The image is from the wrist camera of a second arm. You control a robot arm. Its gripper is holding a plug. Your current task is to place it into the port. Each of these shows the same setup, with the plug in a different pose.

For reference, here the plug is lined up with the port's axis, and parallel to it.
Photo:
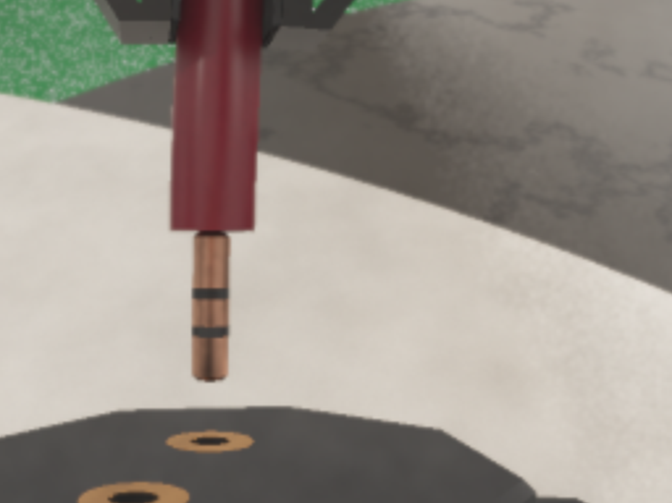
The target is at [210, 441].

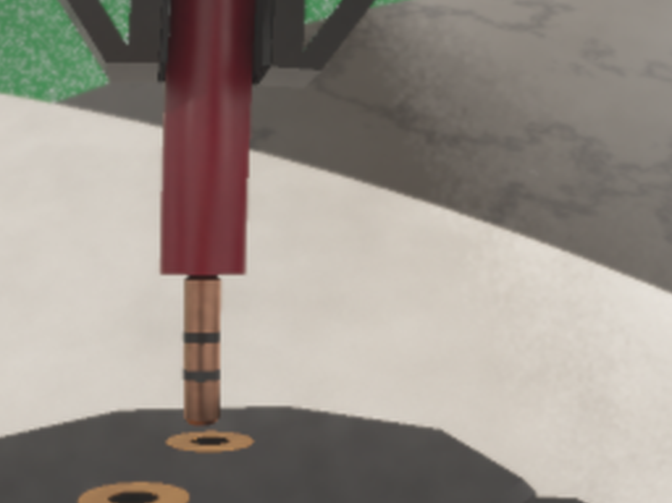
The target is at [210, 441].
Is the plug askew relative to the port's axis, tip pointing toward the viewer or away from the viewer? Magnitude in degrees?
0 degrees

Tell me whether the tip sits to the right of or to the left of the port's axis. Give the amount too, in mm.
left, 0.8 mm

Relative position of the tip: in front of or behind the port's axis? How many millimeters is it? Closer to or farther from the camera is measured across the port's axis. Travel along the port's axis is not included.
in front, 0.8 mm

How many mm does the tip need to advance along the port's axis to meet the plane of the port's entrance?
2.0 mm

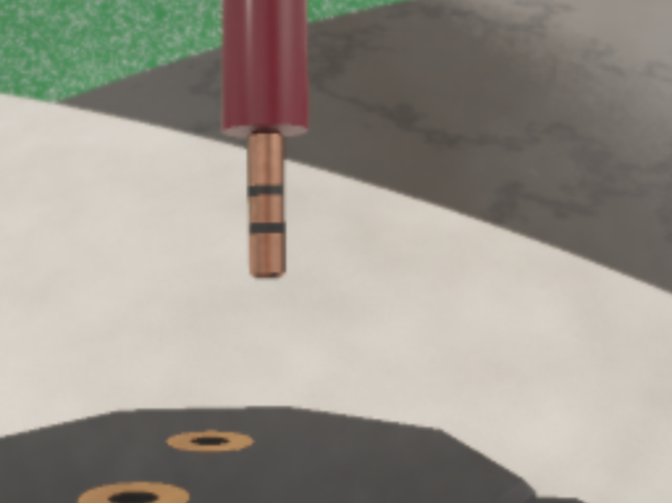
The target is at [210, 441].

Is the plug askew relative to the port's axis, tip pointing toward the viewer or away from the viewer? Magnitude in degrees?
toward, 1 degree

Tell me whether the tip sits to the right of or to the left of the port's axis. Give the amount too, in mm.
right, 5.3 mm

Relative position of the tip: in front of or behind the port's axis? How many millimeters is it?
behind, 0.4 mm

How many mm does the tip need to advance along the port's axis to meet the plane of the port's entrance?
15.6 mm

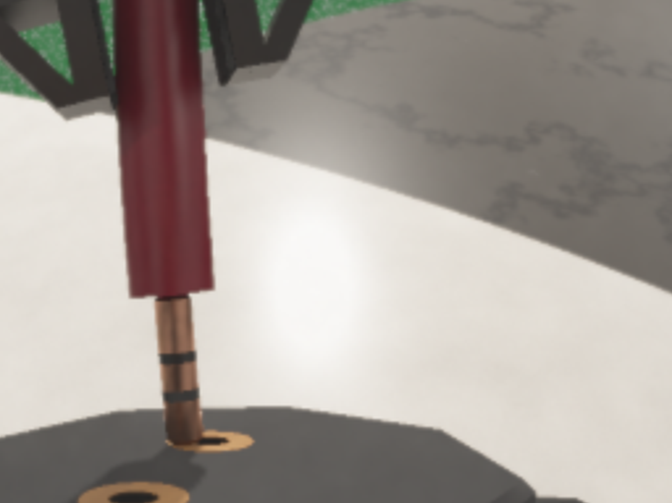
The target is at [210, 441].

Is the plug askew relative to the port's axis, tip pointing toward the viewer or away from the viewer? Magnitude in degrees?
0 degrees

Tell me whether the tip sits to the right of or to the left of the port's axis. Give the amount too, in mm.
left, 2.3 mm

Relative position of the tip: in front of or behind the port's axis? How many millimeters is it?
in front, 1.5 mm

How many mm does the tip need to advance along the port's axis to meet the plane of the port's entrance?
0.3 mm

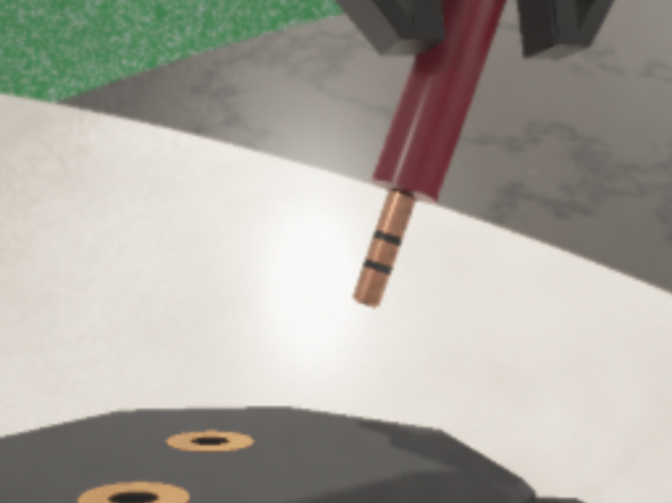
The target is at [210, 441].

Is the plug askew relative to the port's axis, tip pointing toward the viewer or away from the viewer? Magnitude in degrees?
toward, 2 degrees

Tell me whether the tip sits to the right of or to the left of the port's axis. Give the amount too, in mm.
right, 15.8 mm

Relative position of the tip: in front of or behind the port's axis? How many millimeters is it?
behind, 17.4 mm

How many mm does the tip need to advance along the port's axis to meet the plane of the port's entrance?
12.3 mm
